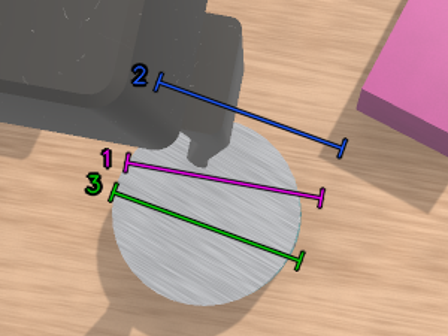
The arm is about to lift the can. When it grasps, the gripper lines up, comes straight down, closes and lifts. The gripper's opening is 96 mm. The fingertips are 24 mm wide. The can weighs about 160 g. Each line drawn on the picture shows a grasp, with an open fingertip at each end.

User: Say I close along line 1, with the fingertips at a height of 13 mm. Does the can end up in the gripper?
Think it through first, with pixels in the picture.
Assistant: Open fingertips: (126, 162) and (321, 198)
Way in: clear.
The fingers overlap it by 22 mm from their tips.
Width at the pads: 83 mm
Once gripped, the pads press on it about 5° from head-on.
Weight: about 160 g
Center of mass: (211, 212), 16 mm horizontally from the middle of where it's gripped
The pads can hold that.
Answer: Yes.
